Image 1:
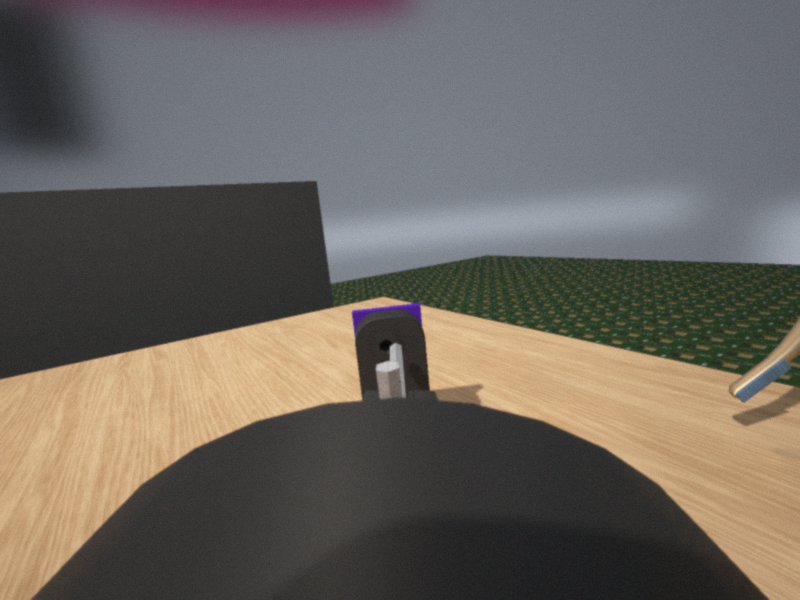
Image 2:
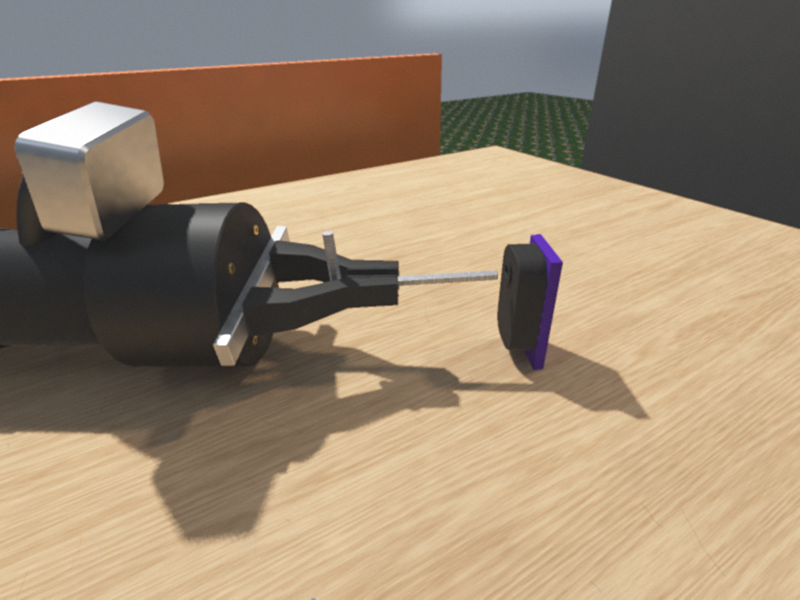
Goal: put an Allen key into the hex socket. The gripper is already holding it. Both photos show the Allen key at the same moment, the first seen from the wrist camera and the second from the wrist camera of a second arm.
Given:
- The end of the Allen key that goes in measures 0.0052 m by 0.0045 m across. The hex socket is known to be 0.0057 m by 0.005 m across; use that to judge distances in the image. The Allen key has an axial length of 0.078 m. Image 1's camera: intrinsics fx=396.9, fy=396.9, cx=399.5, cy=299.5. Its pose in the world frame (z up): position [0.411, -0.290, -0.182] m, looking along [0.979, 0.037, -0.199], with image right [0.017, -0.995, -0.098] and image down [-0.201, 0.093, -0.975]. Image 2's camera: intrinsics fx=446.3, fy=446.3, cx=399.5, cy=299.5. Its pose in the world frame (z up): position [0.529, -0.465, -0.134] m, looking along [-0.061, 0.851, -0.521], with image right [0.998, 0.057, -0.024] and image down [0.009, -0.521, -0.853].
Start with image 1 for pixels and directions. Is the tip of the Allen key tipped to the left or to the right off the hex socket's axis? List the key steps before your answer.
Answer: Tip at (396, 348)
30 mm back along its center line: (397, 383)
If it were straight, that would be at (402, 377)
The difference has a component of 5.8 px to the left
At about 3.09 px/mm, that's 5.8 / 3.09 = 1.9 mm
Its tail end leans asin(1.9 / 30) = 4° that way, so its tip points to the right
So: Right
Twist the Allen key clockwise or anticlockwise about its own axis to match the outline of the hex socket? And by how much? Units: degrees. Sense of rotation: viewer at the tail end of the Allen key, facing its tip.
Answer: Clockwise, 1°
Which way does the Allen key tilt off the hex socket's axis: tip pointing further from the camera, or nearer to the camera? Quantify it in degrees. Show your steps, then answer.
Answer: Tip at (396, 348)
30 mm back along its center line: (397, 383)
If it were straight, that would be at (402, 377)
The difference has a component of 4.6 px further from the camera
At about 2.9 px/mm, that's 4.6 / 2.9 = 1.6 mm
Its tail end leans asin(1.6 / 30) = 3° that way, so its tip points nearer to the camera
So: Nearer, 3°
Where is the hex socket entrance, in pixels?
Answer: (386, 346)
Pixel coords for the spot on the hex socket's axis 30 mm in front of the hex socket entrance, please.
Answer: (390, 373)
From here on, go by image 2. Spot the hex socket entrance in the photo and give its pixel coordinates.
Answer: (506, 271)
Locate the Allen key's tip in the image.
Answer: (497, 275)
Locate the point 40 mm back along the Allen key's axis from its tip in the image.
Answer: (410, 280)
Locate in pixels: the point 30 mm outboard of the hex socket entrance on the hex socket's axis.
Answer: (442, 273)
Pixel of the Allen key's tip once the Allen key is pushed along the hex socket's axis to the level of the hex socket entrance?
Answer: (508, 274)
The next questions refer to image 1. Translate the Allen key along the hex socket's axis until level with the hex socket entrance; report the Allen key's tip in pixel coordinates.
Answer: (395, 344)
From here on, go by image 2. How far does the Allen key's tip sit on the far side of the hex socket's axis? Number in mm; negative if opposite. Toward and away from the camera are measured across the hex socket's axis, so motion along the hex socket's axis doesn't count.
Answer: -3.3
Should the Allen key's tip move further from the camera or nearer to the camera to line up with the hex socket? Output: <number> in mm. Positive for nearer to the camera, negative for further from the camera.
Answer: -3.3
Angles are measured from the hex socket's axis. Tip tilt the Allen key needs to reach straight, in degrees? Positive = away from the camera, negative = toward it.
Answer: +4°
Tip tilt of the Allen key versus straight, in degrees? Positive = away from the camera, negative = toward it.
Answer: -4°
